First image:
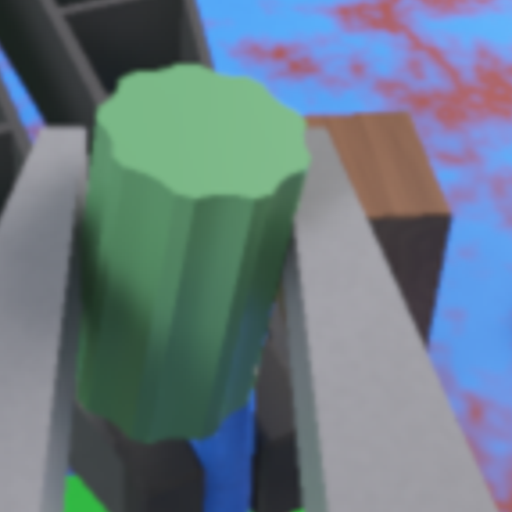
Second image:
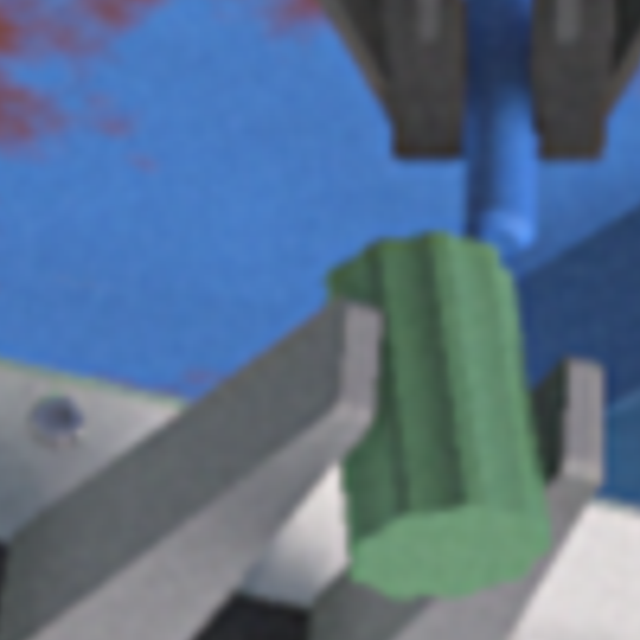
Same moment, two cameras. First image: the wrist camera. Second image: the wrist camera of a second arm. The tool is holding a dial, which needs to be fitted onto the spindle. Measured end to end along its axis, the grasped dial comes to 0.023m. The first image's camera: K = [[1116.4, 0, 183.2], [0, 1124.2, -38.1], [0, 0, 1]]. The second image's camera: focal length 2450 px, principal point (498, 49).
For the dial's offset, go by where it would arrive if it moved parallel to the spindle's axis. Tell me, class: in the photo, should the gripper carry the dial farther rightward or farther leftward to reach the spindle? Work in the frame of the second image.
It should carry it farther rightward.
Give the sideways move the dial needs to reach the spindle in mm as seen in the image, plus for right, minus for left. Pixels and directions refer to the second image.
+6.3 mm
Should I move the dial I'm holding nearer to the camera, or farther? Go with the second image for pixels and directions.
I should move it nearer.
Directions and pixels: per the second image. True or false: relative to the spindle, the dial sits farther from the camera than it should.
True
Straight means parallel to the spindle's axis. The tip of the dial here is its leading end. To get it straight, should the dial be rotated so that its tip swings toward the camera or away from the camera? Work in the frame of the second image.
Away from the camera
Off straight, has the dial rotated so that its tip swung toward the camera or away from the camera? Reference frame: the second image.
Toward the camera
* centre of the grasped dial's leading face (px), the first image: (159, 365)
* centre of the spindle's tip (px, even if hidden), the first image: (222, 340)
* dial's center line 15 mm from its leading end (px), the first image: (188, 216)
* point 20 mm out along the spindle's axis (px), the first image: (226, 140)
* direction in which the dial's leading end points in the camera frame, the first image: [-0.14, 0.87, 0.48]
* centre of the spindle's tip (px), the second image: (498, 244)
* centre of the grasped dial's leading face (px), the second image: (415, 280)
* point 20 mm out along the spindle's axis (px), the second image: (498, 470)
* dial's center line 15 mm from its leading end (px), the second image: (437, 455)
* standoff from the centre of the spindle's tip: 2.0 mm
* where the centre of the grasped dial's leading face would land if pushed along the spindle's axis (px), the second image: (415, 259)
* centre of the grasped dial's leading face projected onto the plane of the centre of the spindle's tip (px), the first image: (160, 384)
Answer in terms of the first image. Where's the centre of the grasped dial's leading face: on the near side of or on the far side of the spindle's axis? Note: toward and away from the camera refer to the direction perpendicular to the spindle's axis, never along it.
near side
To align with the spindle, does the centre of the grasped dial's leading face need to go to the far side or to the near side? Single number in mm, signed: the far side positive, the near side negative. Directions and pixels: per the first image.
4.4
